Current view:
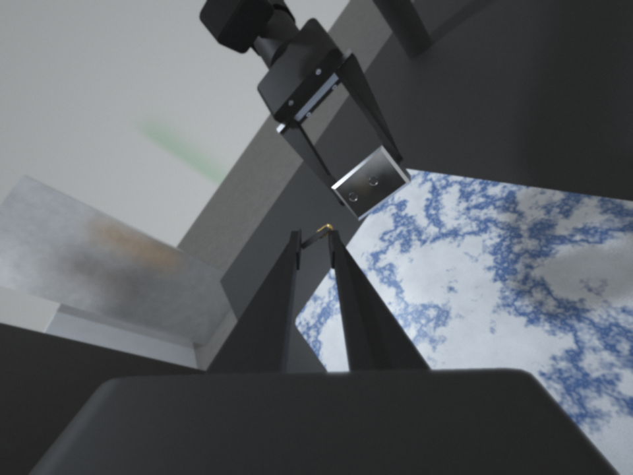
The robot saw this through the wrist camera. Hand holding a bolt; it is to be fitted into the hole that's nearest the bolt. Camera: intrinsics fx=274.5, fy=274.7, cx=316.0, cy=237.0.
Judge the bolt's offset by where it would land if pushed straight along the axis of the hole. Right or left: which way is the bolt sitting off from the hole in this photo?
left

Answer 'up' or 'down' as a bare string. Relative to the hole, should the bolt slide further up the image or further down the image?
up

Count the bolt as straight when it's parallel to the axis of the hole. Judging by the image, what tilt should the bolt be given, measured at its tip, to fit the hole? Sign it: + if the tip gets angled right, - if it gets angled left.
-11°
